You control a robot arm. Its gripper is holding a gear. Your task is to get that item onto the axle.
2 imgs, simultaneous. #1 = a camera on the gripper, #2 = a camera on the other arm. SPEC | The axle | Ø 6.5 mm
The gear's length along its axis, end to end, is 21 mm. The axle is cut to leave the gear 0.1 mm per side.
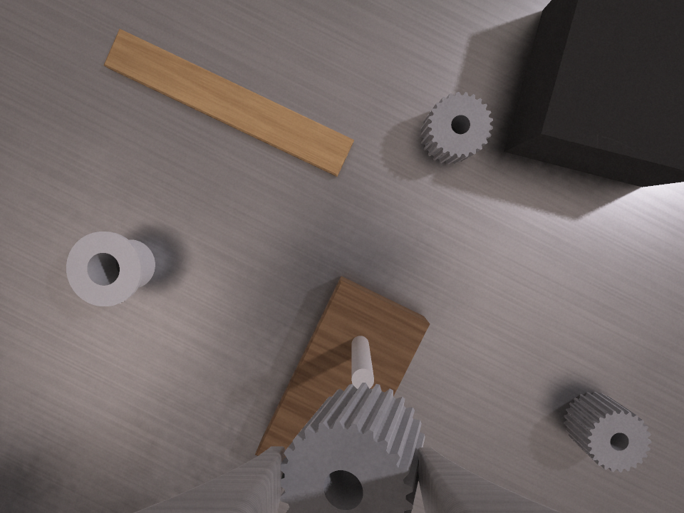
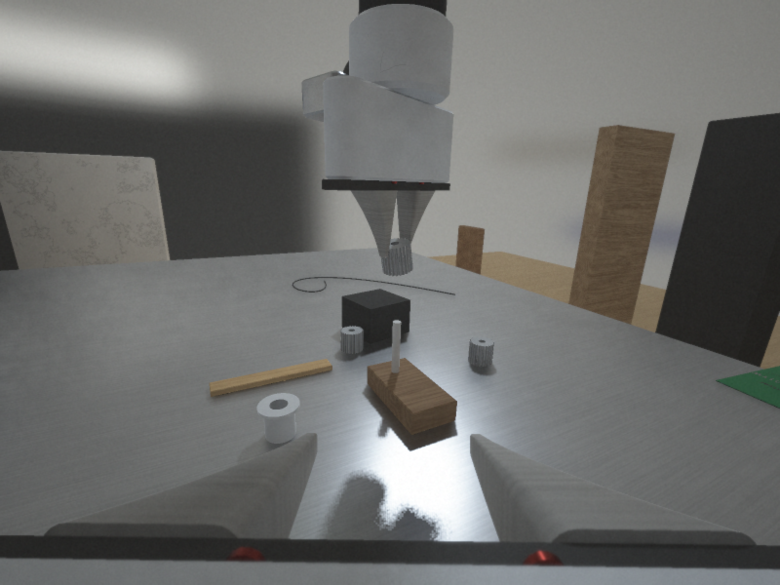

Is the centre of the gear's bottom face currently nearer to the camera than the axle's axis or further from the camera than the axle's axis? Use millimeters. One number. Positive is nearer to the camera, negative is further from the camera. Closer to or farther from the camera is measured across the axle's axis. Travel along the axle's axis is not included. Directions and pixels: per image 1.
1
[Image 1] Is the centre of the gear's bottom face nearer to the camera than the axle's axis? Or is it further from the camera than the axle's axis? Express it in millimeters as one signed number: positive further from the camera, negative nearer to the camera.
-1
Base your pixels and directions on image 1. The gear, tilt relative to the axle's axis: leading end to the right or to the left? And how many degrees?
right, 13 deg
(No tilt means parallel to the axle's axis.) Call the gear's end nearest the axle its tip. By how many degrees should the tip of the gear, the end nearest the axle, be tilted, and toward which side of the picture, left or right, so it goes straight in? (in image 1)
13° to the left
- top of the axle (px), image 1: [362, 379]
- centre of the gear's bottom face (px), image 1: [368, 437]
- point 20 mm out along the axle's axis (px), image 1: [364, 404]
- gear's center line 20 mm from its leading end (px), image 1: [344, 486]
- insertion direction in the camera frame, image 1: [0.02, -0.05, 1.00]
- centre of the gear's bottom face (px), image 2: [397, 269]
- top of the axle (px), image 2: [396, 321]
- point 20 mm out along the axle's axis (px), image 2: [397, 297]
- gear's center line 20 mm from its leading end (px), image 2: [395, 244]
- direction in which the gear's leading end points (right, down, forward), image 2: [0.12, 0.88, 0.46]
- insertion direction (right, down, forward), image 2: [-0.02, 0.96, 0.29]
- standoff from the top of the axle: 42 mm
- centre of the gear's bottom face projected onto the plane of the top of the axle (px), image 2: [396, 321]
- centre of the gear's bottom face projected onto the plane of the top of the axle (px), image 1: [363, 377]
